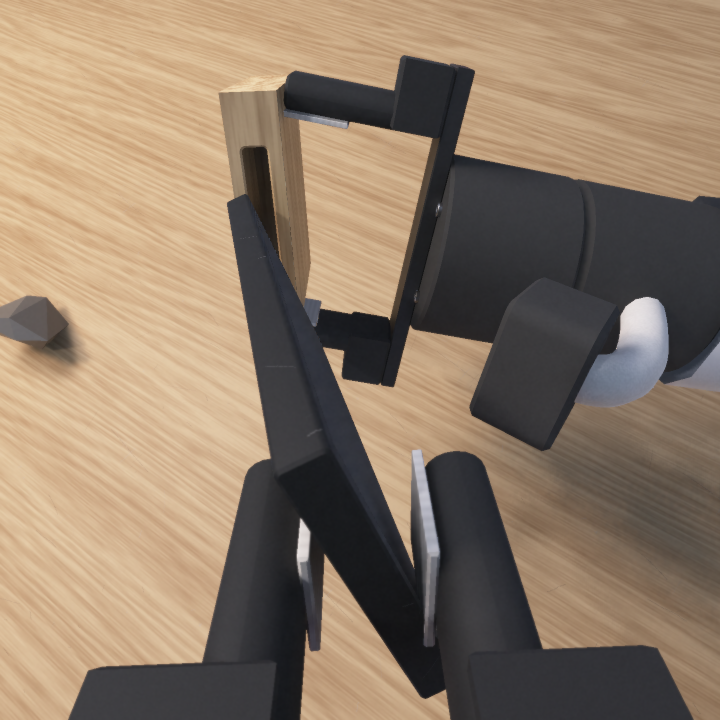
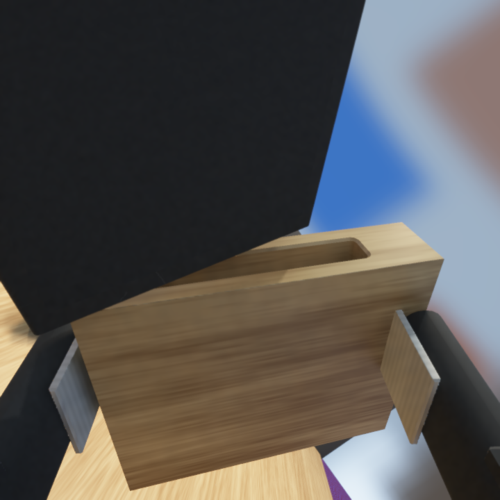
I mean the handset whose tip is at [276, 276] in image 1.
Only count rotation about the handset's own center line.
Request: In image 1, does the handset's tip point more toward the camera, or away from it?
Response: away
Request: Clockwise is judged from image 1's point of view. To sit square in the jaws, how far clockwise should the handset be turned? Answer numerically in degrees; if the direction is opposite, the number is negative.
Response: +19.3
